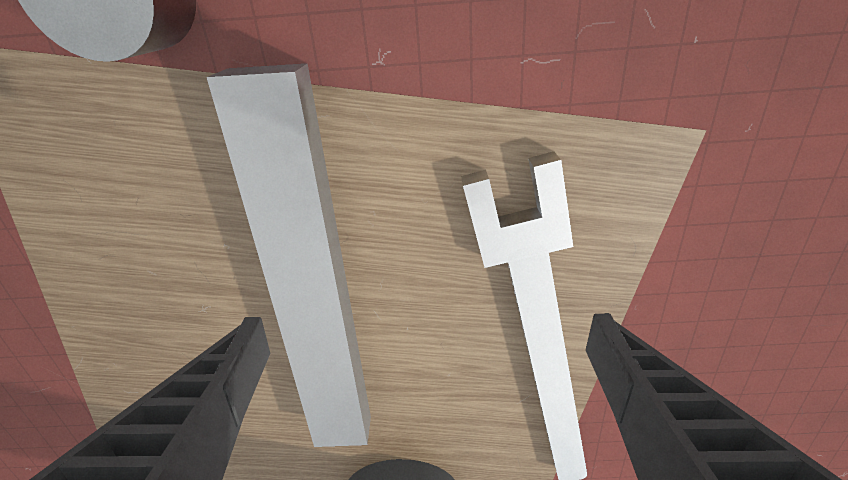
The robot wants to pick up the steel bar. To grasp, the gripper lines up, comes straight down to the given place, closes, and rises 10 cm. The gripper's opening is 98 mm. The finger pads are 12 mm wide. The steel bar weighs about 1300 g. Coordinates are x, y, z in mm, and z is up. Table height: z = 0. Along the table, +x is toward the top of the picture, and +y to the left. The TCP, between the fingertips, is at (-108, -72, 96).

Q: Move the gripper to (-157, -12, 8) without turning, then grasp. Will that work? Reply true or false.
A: true

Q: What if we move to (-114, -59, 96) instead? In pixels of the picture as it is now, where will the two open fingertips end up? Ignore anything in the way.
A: (229, 351) and (544, 348)

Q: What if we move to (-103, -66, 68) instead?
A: (270, 270) and (547, 267)
